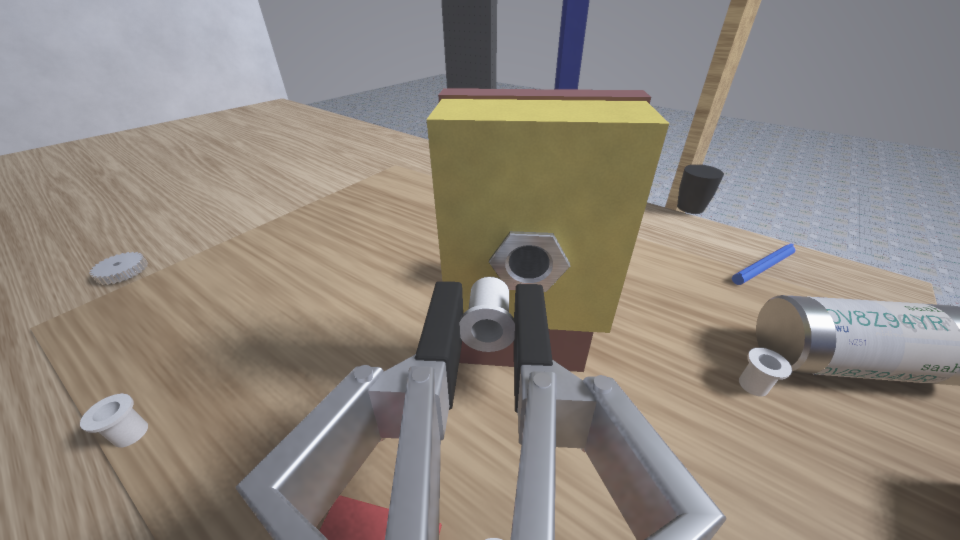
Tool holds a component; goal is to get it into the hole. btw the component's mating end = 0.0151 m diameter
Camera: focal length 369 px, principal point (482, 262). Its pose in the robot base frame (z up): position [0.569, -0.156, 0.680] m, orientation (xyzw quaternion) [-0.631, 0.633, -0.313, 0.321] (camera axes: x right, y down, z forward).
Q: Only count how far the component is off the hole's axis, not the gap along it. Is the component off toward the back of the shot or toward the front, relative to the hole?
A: Toward the back
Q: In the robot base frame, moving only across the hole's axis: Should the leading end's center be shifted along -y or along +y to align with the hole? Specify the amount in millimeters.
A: -y, 15 mm
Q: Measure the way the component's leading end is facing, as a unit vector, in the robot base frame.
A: [1.00, -0.06, -0.06]
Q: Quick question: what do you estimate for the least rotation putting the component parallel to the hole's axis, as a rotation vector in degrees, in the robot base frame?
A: [0, -4, -2]
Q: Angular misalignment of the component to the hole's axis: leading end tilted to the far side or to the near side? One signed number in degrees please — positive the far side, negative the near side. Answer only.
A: +4
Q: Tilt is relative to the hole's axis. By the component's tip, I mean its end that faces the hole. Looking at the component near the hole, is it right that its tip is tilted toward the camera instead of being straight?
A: No
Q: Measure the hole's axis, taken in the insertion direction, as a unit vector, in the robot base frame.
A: [1.00, -0.10, 0.00]
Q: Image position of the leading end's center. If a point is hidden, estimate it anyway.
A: (489, 292)
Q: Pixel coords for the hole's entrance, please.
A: (529, 264)
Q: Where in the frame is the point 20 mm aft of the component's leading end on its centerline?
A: (487, 327)
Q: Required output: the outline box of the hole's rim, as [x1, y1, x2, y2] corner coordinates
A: [508, 248, 549, 280]
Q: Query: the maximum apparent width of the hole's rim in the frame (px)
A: 41 px
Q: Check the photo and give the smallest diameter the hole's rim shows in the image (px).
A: 33 px
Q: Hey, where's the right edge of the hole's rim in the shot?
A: (549, 266)
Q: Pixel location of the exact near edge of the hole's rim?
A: (530, 248)
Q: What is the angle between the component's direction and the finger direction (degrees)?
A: 0 deg
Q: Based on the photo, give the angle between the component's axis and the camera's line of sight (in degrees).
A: 38 deg
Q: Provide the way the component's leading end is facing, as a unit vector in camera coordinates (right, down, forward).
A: [0.06, -0.54, 0.84]
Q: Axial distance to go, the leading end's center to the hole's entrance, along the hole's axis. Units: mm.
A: 9 mm
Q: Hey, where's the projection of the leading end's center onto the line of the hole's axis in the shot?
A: (529, 279)
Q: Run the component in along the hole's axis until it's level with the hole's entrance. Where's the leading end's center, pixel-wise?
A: (491, 278)
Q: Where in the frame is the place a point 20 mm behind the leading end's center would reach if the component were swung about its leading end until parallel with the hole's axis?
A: (485, 330)
